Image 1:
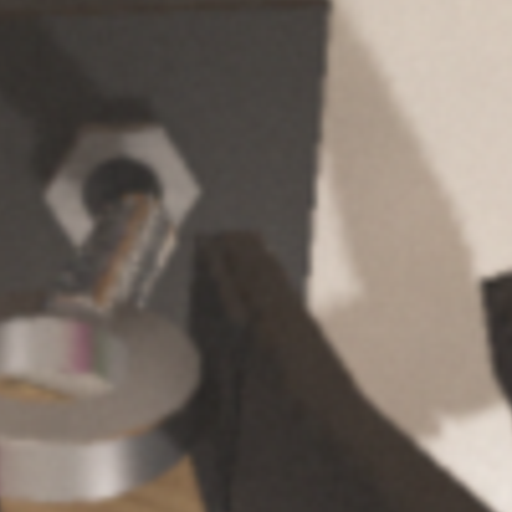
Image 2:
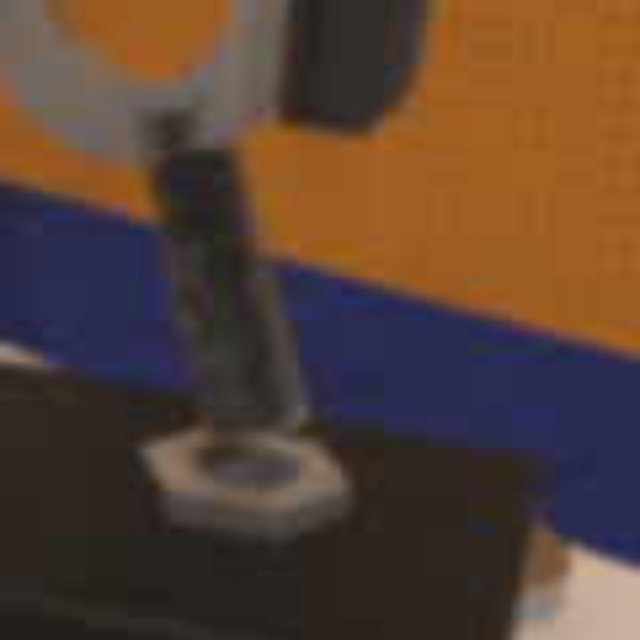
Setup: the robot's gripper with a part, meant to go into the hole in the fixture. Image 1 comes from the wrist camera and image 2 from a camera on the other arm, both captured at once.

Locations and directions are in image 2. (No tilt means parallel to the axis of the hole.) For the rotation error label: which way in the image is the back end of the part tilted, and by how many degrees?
Left, 20°
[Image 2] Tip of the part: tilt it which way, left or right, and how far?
20° to the left
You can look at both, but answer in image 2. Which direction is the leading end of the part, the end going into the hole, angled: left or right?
right
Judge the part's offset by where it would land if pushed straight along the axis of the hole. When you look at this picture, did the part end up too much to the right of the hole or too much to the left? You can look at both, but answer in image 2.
right
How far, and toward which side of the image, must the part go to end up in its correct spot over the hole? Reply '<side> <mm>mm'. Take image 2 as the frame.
left 0.9mm
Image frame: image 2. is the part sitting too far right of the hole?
yes
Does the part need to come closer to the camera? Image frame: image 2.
No.
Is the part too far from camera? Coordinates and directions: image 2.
No
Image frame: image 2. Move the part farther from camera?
Yes
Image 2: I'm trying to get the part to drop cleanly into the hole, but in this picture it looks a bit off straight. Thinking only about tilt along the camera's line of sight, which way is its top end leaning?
Away from the camera
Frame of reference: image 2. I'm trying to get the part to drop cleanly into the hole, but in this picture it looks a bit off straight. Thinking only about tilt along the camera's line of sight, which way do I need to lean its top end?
Toward the camera
